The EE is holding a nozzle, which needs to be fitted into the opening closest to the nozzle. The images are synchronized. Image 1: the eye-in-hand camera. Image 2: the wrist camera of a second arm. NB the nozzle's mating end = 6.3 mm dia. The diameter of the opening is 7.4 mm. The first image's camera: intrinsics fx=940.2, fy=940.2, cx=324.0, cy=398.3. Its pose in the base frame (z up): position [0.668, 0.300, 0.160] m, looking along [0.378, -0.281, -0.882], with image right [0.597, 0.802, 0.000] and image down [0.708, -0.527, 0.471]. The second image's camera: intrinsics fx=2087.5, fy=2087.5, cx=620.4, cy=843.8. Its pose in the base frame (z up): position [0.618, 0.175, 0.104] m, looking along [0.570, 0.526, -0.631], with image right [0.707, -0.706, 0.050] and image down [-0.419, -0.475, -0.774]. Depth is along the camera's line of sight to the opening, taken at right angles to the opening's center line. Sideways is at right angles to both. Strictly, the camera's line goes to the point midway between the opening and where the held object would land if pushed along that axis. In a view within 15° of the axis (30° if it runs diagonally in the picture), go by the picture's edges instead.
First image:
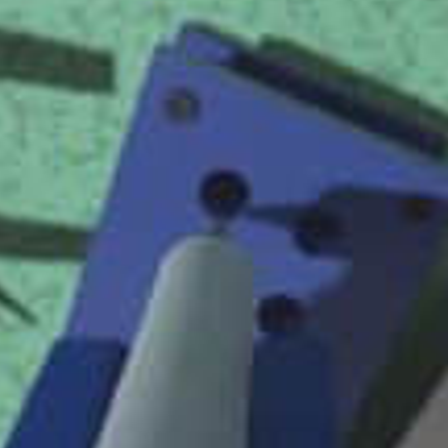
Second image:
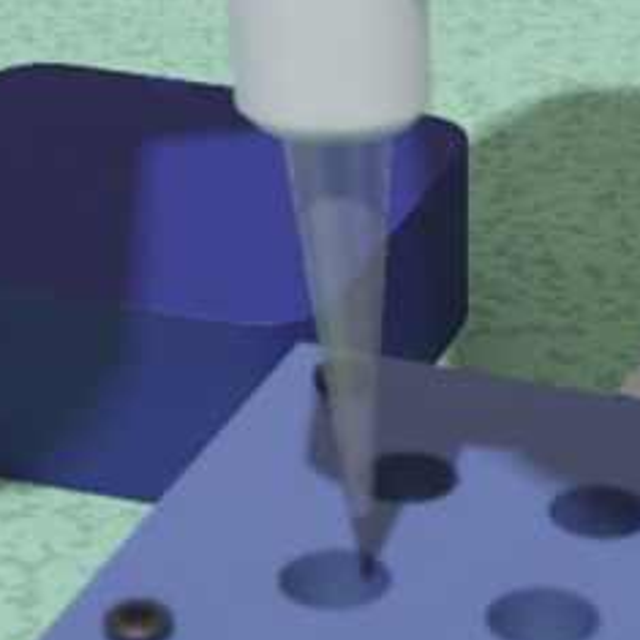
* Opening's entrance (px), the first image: x=224, y=195
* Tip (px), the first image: x=221, y=218
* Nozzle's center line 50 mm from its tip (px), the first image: x=189, y=375
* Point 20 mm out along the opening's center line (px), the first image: x=209, y=241
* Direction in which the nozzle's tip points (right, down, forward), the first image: [-0.04, -0.45, 0.89]
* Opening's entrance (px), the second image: x=334, y=579
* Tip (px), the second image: x=360, y=511
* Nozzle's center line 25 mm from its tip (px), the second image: x=335, y=111
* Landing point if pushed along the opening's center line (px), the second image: x=363, y=578
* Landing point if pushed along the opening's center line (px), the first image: x=225, y=208
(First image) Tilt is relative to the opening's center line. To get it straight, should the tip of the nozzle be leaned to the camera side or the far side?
Lean it 2° to the camera side.
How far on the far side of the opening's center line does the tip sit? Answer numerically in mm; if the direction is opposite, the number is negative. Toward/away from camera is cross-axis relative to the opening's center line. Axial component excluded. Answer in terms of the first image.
1.7
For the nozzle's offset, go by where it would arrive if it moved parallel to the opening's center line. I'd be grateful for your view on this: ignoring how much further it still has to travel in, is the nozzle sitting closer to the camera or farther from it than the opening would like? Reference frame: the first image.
farther
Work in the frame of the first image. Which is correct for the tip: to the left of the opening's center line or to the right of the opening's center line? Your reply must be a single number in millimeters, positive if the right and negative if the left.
0.6
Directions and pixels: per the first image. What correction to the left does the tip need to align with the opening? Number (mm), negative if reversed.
0.6
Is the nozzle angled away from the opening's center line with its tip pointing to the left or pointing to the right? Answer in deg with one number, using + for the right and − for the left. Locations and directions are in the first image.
-2
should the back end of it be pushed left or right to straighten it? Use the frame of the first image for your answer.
left
